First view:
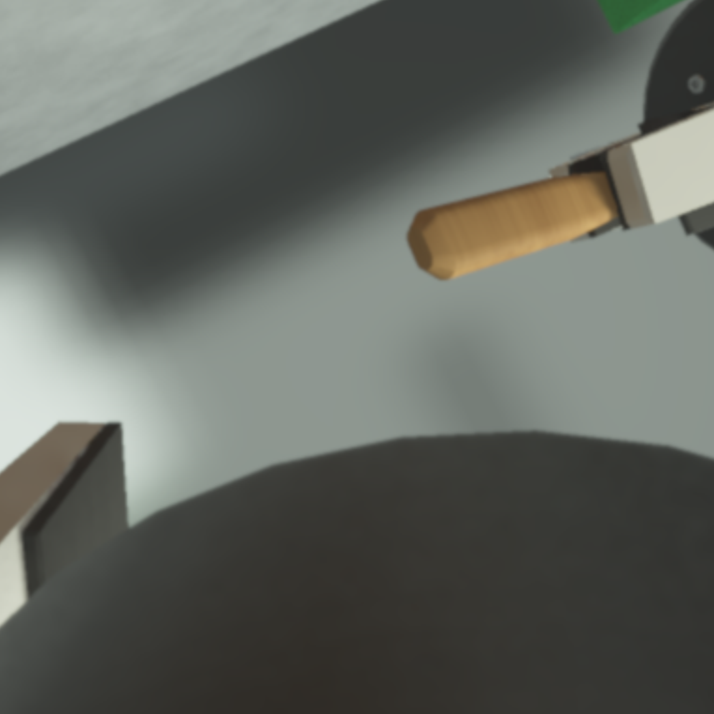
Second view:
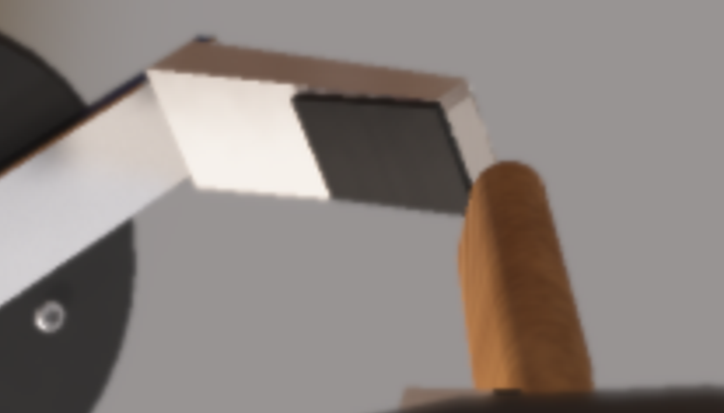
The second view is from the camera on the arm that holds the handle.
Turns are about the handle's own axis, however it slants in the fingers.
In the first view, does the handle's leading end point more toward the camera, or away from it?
Toward
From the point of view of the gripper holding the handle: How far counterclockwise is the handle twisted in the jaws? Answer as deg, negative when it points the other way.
-11
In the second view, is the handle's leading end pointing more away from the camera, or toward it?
Away
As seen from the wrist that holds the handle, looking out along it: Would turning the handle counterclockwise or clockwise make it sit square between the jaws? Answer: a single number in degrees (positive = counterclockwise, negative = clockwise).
11
